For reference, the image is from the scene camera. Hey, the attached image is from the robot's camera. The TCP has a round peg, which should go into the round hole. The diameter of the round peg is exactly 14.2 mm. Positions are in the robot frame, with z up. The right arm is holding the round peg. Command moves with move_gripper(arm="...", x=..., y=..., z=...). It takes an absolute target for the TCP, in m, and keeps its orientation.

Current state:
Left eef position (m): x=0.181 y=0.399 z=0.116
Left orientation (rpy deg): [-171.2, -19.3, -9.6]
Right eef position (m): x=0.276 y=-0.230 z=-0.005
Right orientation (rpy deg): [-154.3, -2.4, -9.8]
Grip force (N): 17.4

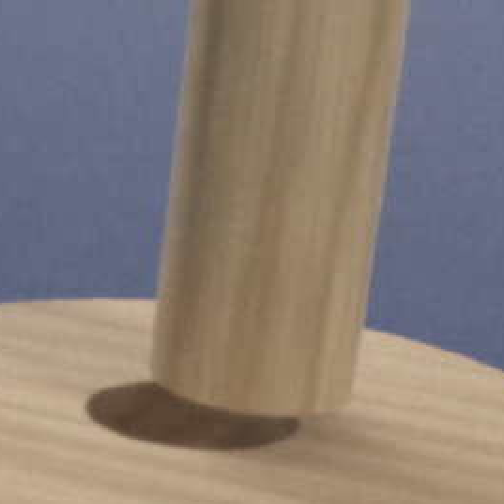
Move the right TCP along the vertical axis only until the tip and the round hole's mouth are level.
move_gripper(arm="right", x=0.276, y=-0.230, z=-0.008)
